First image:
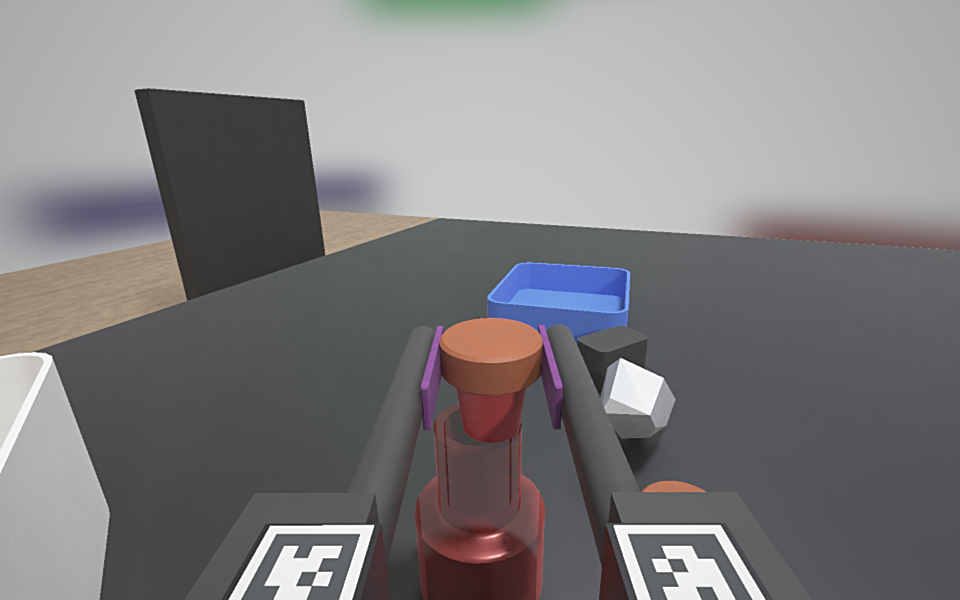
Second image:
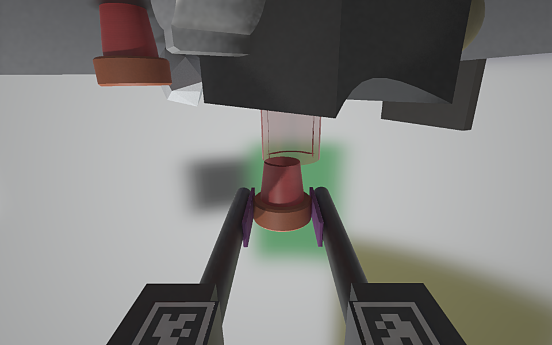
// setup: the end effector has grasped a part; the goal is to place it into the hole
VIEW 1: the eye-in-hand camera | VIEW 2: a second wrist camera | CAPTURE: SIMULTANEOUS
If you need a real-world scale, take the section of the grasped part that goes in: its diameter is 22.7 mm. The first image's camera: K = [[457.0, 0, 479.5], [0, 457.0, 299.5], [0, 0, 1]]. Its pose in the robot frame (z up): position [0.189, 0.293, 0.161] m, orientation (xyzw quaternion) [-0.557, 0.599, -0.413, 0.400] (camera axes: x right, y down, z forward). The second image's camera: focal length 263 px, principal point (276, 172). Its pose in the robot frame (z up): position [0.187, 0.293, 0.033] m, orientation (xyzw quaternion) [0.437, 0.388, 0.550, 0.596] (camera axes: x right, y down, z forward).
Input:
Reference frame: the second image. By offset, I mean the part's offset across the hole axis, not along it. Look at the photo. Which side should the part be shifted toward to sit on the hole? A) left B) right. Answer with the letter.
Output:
B
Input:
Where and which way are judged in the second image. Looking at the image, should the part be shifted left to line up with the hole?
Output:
No
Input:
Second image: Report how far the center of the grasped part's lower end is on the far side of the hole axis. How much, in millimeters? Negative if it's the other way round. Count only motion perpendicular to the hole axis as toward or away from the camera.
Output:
-3
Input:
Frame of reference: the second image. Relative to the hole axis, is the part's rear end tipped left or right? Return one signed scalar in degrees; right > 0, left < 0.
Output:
0
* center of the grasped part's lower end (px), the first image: (491, 425)
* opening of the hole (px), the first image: (477, 424)
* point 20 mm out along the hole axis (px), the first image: (476, 371)
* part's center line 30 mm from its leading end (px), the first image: (490, 342)
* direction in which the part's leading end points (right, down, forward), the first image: [0.01, 0.94, 0.33]
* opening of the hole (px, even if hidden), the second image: (290, 157)
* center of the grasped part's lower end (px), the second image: (282, 161)
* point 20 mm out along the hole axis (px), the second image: (290, 192)
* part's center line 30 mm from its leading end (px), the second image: (282, 213)
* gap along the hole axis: 1 mm
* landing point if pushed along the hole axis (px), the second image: (282, 158)
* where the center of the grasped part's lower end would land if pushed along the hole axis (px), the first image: (491, 428)
